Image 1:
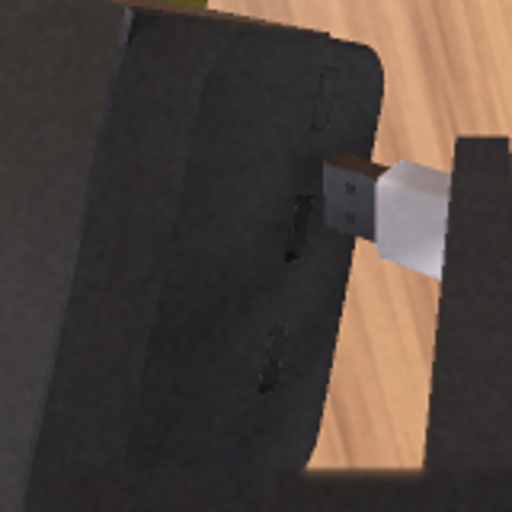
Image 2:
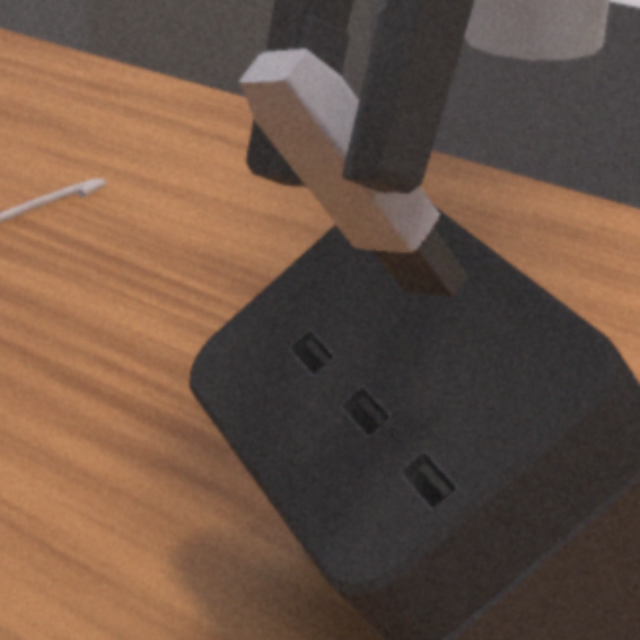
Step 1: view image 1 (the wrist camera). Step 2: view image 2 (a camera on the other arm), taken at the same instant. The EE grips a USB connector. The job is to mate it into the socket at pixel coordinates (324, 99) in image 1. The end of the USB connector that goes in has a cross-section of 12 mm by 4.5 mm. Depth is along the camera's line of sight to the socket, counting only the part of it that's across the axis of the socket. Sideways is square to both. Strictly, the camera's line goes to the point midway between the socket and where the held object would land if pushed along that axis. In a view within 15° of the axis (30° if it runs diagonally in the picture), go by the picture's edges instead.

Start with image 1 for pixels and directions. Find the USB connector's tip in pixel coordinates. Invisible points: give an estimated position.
(331, 188)
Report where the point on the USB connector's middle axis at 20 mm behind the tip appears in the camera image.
(431, 221)
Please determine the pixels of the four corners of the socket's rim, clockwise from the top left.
(322, 67), (337, 68), (325, 130), (310, 130)
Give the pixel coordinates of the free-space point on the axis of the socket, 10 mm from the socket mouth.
(365, 108)
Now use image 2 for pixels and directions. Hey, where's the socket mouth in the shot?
(428, 480)
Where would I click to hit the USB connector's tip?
(435, 284)
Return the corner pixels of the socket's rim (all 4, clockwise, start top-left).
(400, 472), (423, 451), (458, 488), (433, 509)
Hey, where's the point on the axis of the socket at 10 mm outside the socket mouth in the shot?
(397, 443)
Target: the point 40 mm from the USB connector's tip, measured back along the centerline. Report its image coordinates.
(294, 95)
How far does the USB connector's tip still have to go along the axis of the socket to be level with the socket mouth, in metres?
0.0199 m
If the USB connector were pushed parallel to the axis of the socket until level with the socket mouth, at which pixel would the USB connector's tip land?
(494, 363)
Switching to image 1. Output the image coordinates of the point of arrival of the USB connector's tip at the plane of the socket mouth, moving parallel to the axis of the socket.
(242, 161)
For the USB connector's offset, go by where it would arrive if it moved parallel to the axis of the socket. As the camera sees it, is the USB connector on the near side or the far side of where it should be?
the near side
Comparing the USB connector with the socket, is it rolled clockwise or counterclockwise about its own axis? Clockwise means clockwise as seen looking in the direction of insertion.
Counterclockwise
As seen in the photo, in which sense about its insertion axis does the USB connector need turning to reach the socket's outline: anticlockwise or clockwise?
clockwise
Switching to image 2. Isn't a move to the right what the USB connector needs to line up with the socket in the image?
No
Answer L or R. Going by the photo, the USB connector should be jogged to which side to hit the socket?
L
